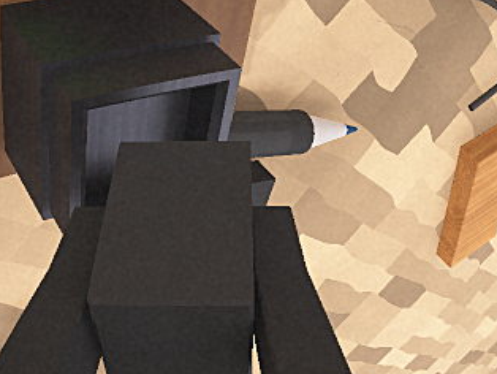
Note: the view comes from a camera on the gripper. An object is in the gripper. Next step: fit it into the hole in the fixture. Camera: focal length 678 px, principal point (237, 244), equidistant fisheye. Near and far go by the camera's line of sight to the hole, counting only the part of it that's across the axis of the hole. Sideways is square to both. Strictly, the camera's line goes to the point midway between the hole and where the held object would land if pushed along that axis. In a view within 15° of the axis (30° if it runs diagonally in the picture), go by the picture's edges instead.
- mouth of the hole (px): (152, 158)
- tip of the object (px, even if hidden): (188, 189)
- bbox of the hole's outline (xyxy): [87, 88, 221, 227]
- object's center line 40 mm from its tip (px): (176, 331)
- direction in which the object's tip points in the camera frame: [0.00, -0.70, 0.71]
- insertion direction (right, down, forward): [-0.54, -0.65, 0.54]
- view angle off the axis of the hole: 47 degrees
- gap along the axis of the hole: 12.5 mm
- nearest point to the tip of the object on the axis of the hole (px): (178, 190)
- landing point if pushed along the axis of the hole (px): (161, 157)
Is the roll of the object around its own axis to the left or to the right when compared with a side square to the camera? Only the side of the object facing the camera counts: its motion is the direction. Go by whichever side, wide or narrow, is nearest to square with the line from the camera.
left
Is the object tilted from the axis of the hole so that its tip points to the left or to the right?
right
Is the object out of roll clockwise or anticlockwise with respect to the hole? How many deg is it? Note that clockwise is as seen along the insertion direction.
anticlockwise, 10 degrees
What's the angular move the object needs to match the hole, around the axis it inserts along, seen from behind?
10 degrees clockwise
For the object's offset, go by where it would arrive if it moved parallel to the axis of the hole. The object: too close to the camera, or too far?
Too far
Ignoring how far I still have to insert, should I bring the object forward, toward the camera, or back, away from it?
I should bring it forward.
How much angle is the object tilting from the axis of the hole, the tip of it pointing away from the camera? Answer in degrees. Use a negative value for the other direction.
20
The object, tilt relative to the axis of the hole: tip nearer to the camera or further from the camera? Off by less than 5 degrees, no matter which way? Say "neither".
further
